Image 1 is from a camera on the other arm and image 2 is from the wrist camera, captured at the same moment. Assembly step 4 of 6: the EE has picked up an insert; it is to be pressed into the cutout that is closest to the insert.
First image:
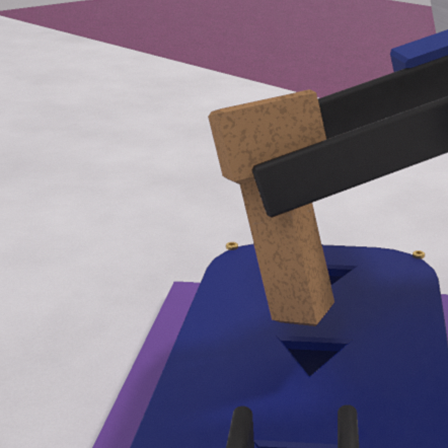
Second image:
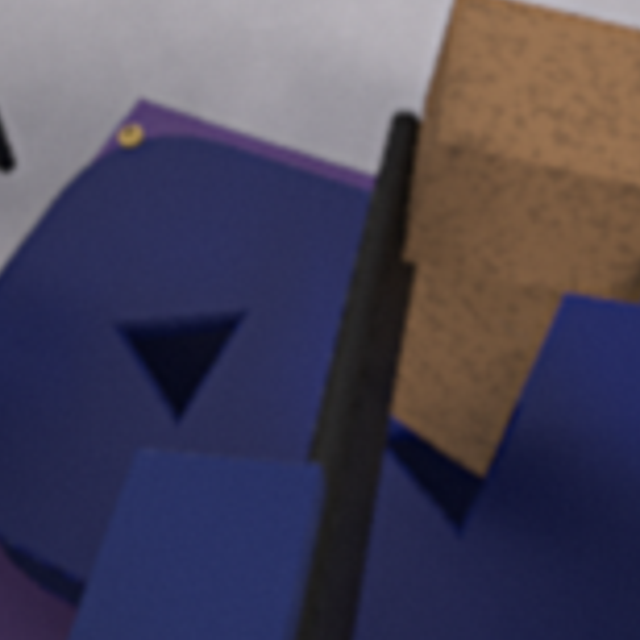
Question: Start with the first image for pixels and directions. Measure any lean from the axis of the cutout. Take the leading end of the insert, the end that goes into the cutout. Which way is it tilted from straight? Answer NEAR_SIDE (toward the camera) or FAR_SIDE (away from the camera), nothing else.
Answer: NEAR_SIDE
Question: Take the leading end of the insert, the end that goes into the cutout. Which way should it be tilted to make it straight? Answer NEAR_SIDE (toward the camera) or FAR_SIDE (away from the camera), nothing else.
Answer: FAR_SIDE
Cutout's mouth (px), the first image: (312, 350)
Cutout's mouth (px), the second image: (449, 456)
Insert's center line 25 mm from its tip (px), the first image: (286, 222)
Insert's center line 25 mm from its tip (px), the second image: (493, 285)
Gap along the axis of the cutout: 9.3 mm
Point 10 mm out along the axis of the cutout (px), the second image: (438, 421)
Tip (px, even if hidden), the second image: (443, 416)
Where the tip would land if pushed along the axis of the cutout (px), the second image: (452, 448)
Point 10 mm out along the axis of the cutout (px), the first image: (313, 316)
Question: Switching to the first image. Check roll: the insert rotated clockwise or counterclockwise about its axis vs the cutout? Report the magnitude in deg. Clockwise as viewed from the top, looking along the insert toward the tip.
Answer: 20° counterclockwise
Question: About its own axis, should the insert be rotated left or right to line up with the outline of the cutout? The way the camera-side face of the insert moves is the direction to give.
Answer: Left
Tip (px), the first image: (308, 319)
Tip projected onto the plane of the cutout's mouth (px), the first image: (308, 350)
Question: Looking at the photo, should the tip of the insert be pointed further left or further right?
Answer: It should be pointed further left.
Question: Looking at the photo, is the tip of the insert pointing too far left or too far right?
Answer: It's pointing too far right.
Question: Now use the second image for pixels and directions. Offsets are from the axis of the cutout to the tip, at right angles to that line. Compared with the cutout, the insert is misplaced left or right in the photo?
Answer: Right
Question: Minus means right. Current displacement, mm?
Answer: -0.7 mm
